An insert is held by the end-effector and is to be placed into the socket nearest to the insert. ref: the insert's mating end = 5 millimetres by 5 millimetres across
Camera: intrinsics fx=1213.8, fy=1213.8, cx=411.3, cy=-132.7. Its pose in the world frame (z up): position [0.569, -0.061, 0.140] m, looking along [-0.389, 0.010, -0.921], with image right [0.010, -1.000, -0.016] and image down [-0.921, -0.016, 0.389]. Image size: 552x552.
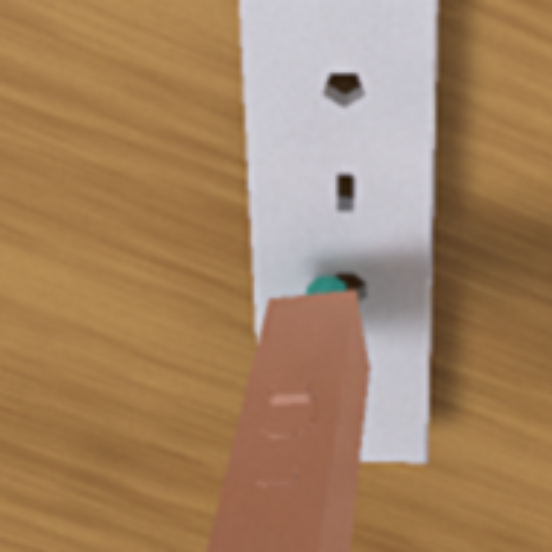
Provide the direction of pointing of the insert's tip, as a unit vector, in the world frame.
[-0.07, -0.03, -1.00]
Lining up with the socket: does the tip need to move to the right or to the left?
Right
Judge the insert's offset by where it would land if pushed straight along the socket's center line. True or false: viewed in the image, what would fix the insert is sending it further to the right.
True
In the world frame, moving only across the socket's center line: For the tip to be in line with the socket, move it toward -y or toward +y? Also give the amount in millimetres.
-y, 2 mm
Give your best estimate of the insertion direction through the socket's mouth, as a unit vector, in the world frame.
[0.00, 0.00, -1.00]
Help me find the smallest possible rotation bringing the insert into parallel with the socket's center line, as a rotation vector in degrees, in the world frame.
[2, -4, 0]
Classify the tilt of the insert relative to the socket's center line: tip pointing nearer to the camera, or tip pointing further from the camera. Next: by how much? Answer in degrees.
Further, 4°
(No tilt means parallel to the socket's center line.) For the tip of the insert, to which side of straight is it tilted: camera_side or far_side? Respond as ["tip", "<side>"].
["tip", "far_side"]
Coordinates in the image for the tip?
(327, 291)
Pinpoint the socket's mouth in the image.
(346, 289)
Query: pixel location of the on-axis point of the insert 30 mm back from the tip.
(294, 477)
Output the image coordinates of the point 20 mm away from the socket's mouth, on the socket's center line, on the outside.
(334, 415)
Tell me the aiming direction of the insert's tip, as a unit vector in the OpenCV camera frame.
[0.05, -0.32, 0.95]
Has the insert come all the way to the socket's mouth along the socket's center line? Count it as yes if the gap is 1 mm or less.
Yes
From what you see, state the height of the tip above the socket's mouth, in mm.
0 mm
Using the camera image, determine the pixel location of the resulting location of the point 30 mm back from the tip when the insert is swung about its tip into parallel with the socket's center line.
(304, 494)
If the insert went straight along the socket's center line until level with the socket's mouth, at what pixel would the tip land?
(327, 289)
